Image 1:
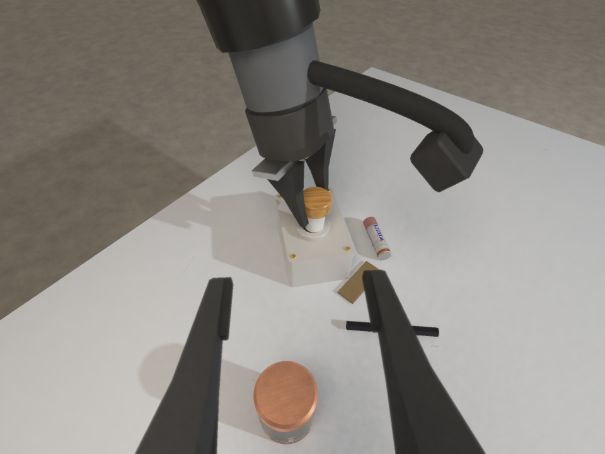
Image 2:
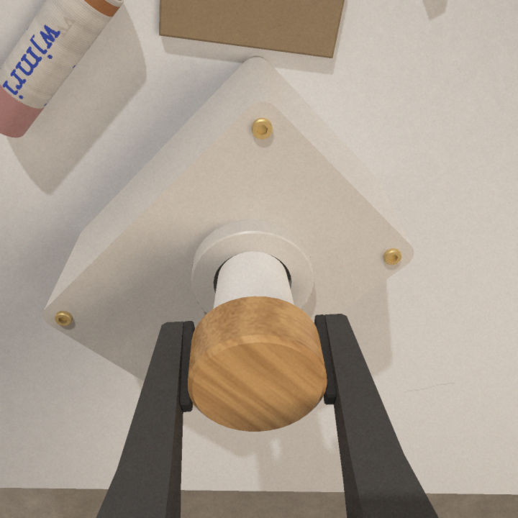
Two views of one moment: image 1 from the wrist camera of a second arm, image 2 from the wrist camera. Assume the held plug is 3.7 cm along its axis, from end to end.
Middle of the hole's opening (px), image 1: (312, 224)
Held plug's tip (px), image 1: (314, 225)
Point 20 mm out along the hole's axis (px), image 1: (313, 209)
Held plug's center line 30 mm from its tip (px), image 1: (315, 202)
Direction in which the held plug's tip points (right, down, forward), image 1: [-0.01, 0.64, 0.77]
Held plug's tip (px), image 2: (252, 280)
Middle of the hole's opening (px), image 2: (252, 284)
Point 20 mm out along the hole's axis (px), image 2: (254, 337)
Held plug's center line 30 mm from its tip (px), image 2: (256, 365)
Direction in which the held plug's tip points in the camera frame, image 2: [-0.04, -0.56, 0.82]
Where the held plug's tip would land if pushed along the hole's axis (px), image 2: (252, 279)
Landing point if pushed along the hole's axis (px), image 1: (314, 225)
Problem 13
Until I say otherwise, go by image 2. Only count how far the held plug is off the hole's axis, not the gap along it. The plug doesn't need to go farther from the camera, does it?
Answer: Yes, it does.
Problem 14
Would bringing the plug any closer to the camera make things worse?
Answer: Yes
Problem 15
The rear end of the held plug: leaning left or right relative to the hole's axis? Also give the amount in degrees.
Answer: 0 degrees
